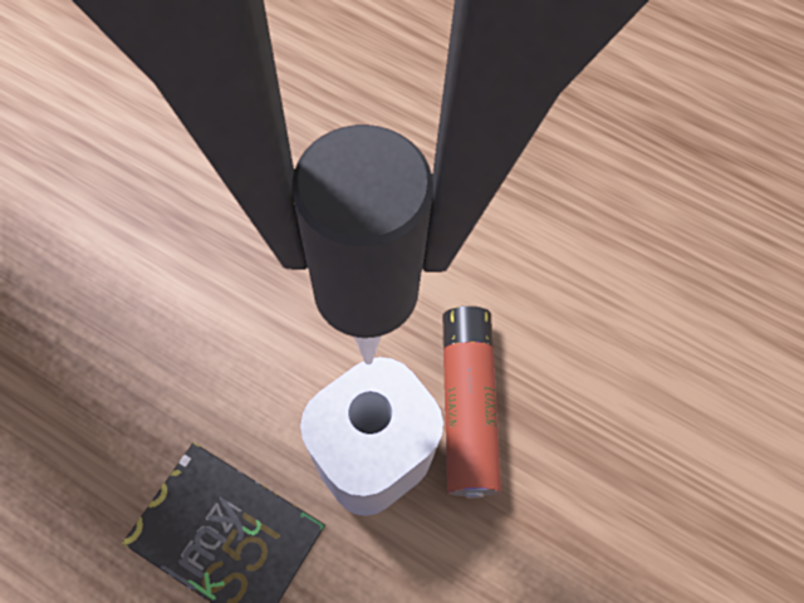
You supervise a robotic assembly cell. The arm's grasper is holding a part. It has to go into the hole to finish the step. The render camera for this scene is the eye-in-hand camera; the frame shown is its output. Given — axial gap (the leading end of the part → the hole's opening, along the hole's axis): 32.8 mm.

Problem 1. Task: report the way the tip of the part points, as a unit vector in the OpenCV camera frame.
[-0.03, 0.38, 0.92]

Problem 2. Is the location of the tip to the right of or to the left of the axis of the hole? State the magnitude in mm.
0.3 mm left

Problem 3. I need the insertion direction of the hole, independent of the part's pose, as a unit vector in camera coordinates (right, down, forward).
[-0.03, 0.38, 0.92]

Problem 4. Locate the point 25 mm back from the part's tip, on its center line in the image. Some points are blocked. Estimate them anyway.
[367, 326]

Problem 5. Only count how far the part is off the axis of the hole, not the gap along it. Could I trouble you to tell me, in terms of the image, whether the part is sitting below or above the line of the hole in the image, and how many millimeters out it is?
Above, 5.4 mm

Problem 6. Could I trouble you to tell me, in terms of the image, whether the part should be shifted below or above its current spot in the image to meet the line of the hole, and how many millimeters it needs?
Below, 5.4 mm

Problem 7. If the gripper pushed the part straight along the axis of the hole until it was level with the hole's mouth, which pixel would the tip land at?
[369, 394]

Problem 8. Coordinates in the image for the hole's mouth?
[370, 412]

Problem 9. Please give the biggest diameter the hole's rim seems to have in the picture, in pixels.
45

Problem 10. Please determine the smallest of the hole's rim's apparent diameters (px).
43

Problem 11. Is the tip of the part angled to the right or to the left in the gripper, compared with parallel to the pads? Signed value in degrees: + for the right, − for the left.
0

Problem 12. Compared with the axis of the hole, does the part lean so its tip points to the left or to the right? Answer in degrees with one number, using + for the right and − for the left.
0

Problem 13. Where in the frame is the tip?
[368, 360]
